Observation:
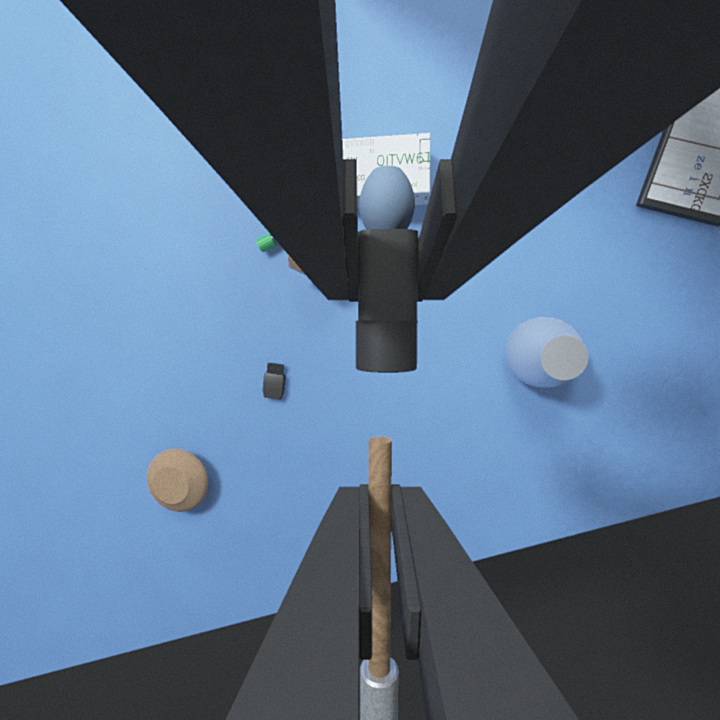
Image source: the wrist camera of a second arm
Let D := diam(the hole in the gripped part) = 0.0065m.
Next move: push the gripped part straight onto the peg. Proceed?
Not yet. Move the gripped part 1.4 mm left. Then guide it straight on.
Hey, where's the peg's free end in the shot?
(380, 439)
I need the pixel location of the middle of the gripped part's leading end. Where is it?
(386, 369)
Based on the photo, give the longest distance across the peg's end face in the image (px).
23
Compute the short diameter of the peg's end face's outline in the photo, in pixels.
7
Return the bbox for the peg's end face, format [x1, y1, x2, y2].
[368, 436, 391, 443]
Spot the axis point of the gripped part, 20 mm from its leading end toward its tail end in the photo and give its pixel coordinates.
(386, 290)
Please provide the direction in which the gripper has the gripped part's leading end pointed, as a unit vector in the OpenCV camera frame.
[0.00, 1.00, 0.08]
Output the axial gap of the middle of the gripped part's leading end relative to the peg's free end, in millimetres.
18.6
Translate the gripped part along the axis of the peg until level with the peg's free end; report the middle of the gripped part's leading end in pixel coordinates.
(385, 439)
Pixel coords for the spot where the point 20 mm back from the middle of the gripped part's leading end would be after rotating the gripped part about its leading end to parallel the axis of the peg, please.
(386, 290)
